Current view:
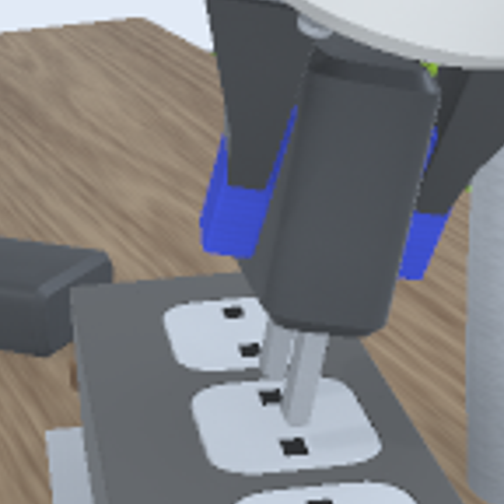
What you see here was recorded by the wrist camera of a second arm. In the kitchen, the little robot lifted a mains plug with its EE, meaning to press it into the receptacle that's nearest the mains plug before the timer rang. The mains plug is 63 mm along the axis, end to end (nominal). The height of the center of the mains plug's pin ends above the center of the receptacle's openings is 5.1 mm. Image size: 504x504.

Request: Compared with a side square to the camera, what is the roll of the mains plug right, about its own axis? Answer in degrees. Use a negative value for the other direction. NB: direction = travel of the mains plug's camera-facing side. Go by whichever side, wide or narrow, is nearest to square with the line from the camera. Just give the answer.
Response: +15
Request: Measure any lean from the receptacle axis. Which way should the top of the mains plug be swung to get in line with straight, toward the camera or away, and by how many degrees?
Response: Toward the camera, 4°
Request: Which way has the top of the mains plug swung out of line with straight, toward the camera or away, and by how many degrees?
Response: Away from the camera, 4°
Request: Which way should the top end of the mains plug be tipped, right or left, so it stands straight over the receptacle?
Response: It should be tipped left.
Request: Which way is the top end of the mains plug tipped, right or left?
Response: It's tipped right.
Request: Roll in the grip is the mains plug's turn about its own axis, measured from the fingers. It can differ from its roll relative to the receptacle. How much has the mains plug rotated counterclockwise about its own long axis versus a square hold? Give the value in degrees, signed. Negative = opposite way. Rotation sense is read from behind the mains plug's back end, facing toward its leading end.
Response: 0
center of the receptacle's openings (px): (282, 421)
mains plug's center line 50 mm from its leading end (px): (339, 122)
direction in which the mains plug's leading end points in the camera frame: [-0.17, 0.89, 0.43]
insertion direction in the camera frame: [0.05, 0.87, 0.48]
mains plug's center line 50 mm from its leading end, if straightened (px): (277, 122)
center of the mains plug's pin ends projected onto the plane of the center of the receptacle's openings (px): (282, 421)
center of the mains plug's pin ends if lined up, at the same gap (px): (281, 395)
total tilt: 13°
